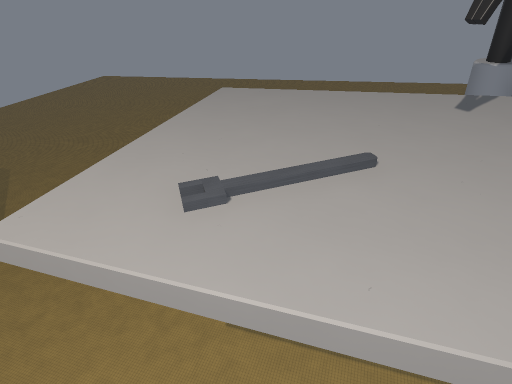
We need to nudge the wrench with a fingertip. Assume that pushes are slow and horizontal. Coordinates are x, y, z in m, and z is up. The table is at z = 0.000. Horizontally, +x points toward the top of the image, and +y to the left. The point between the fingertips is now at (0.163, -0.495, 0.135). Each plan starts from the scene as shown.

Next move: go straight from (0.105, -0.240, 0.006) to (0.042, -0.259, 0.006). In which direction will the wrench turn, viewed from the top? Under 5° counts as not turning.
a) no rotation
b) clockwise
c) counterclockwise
c

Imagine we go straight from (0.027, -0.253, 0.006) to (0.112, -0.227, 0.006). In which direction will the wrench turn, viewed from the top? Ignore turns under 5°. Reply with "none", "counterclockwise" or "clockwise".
clockwise

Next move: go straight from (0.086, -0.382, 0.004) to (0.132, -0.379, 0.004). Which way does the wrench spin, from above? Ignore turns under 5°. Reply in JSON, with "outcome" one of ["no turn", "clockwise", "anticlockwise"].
{"outcome": "anticlockwise"}
